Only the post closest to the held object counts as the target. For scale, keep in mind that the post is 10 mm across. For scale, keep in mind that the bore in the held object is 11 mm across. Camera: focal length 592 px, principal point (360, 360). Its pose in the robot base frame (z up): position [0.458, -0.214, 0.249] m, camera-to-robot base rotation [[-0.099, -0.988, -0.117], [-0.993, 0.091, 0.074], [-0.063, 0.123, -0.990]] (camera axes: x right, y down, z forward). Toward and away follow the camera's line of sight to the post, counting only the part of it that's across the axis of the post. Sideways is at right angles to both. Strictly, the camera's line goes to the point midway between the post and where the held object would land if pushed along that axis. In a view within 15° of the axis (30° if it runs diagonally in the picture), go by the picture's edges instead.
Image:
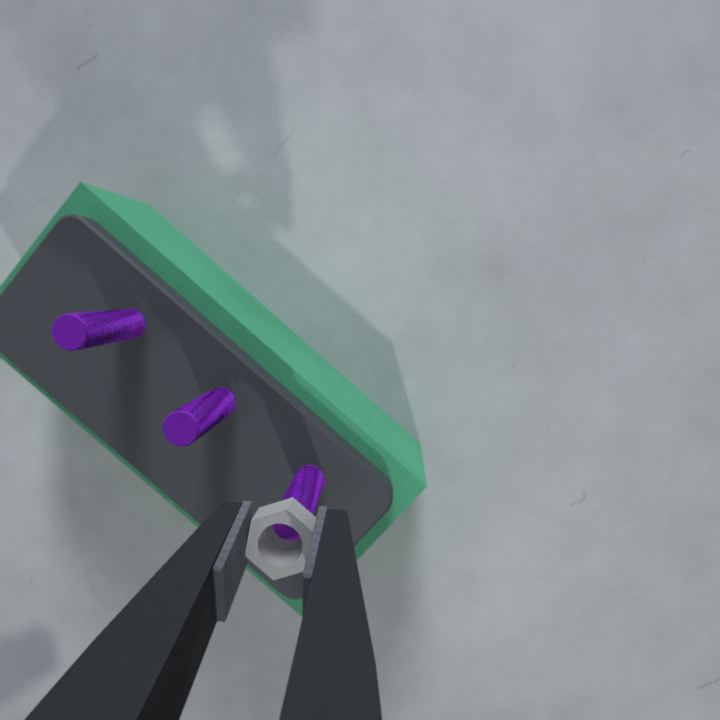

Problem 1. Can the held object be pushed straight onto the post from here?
Yes. It's lined up and straight, so slide it straight on.
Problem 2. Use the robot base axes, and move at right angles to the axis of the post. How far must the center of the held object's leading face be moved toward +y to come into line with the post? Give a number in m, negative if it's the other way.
0.000
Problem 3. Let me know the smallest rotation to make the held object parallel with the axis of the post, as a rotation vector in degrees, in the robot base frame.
[0, 0, 0]
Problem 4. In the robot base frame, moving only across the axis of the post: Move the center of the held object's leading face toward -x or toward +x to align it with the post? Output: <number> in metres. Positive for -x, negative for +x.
0.000
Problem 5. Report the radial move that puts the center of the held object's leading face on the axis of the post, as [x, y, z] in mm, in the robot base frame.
[0.0, 0.0, 0.0]
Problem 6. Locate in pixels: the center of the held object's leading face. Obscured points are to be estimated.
(286, 530)
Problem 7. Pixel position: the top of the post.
(289, 524)
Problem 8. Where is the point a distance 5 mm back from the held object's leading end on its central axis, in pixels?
(282, 539)
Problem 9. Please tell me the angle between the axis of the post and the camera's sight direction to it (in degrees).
25
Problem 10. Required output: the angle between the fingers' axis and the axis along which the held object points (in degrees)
13
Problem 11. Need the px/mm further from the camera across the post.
3.6
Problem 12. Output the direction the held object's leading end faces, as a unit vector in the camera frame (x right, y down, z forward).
[0.06, -0.12, 0.99]
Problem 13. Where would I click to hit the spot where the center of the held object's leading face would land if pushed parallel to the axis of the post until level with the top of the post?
(289, 524)
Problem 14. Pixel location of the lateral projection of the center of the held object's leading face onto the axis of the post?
(286, 530)
